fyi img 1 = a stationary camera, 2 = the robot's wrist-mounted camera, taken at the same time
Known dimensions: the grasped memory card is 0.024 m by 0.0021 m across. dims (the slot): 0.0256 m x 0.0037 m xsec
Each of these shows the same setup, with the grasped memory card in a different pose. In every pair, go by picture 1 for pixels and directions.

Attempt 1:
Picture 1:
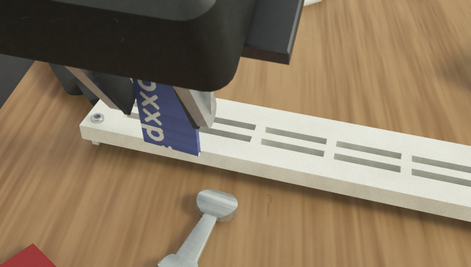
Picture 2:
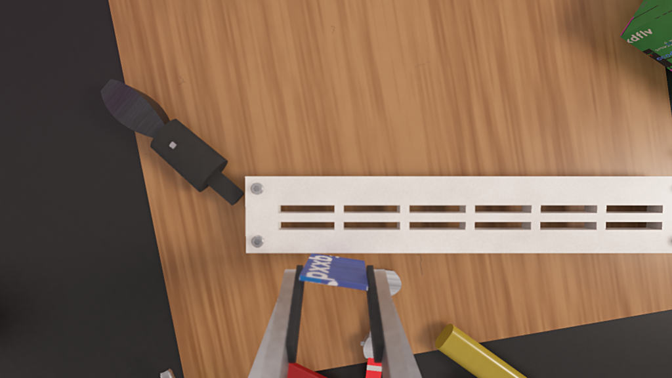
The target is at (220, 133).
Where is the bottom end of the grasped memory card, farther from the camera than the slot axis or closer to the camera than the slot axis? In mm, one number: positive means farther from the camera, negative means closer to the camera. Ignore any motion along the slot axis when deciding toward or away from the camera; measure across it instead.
-9
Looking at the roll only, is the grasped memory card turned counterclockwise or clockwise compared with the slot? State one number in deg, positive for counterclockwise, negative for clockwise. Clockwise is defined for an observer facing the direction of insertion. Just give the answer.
-8
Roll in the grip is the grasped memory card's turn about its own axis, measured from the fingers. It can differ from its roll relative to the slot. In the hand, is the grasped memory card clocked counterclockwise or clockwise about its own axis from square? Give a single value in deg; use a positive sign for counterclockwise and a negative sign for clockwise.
-8
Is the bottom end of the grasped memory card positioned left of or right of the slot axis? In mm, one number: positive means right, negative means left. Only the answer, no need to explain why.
-19

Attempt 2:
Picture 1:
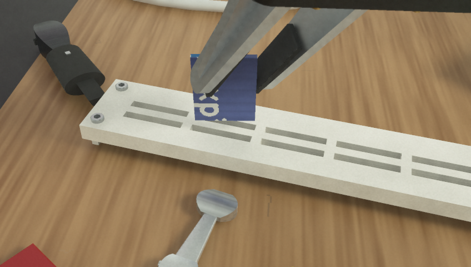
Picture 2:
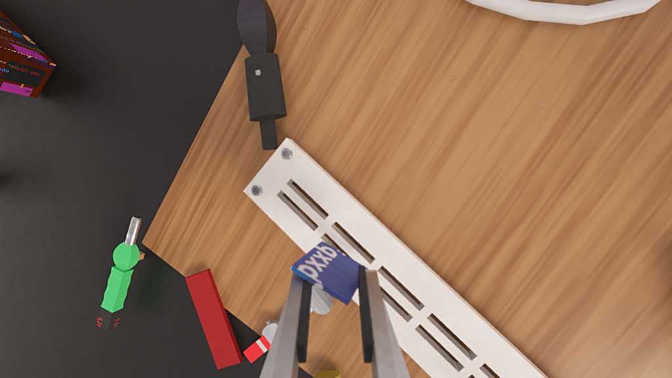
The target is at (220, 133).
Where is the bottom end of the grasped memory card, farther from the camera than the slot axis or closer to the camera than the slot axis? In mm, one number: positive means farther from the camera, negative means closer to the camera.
1
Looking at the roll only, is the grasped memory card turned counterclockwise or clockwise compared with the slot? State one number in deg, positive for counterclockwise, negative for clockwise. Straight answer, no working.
15
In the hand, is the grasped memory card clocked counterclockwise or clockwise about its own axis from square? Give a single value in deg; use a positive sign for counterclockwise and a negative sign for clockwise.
-26
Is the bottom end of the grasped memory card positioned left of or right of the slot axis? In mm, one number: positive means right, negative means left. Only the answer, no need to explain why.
2
